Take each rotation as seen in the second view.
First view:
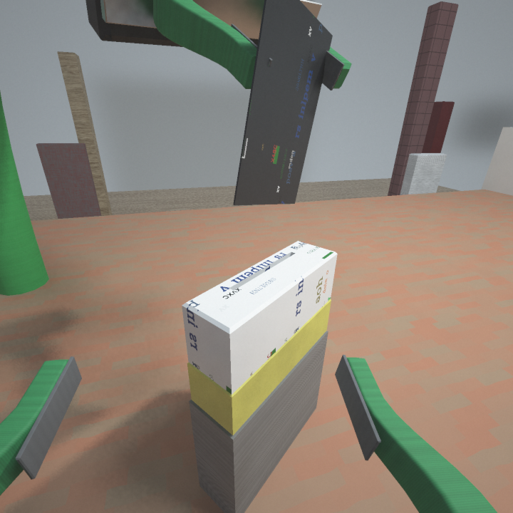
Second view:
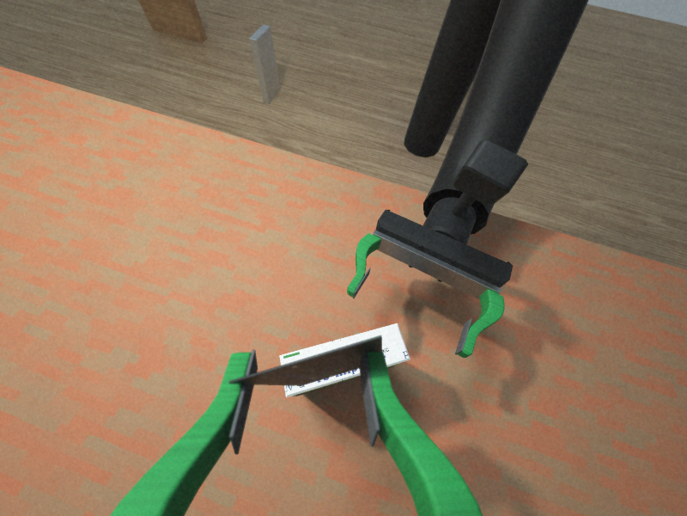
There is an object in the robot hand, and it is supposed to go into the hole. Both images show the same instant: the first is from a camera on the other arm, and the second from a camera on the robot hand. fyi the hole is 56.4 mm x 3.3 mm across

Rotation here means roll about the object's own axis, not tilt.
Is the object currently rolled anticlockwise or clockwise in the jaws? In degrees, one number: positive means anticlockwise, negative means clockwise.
14
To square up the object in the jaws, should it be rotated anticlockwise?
No
